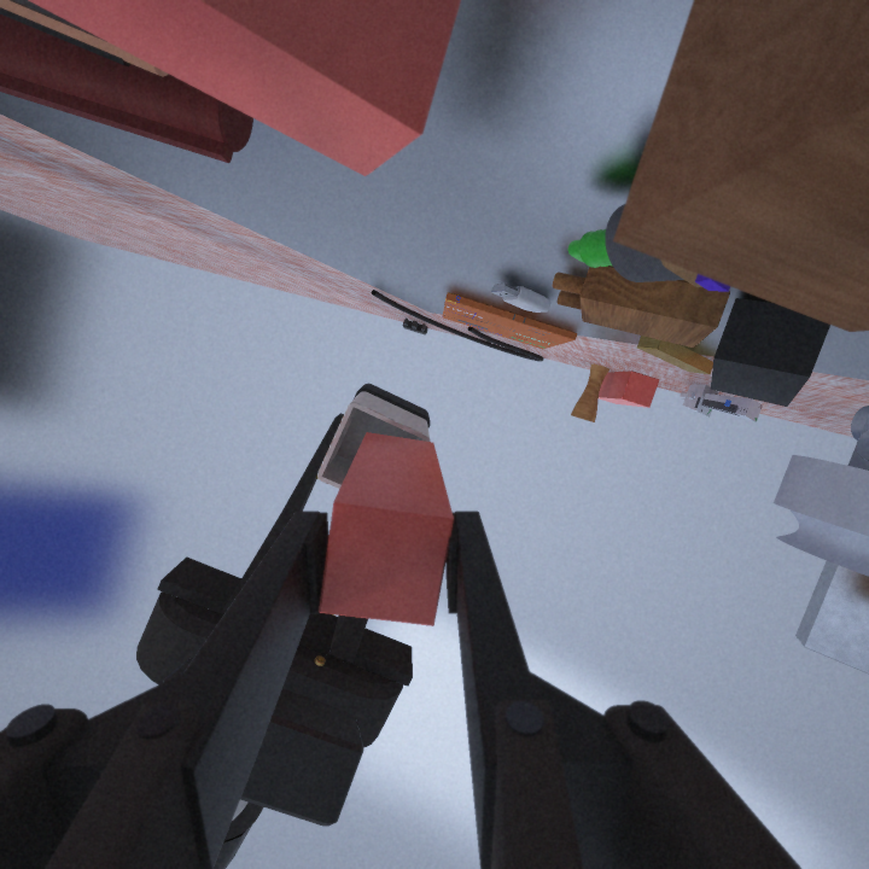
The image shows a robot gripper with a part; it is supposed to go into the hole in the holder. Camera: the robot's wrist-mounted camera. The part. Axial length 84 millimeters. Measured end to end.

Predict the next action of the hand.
Turn the part 16 degrees clockwise, as seen from its back end. Shift the part 9.5 mm left and 1.7 mm to the near side. Then guide it straight in.
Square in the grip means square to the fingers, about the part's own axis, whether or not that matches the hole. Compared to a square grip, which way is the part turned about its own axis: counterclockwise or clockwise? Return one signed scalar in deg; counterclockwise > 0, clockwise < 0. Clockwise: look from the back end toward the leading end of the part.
-9
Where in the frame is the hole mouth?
(373, 458)
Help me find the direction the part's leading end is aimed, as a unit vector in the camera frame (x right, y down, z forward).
[-0.06, -0.19, 0.98]
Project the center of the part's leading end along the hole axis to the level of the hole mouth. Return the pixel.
(395, 467)
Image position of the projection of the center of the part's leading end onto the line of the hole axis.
(372, 460)
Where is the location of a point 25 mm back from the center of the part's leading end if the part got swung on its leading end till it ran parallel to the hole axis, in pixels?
(392, 489)
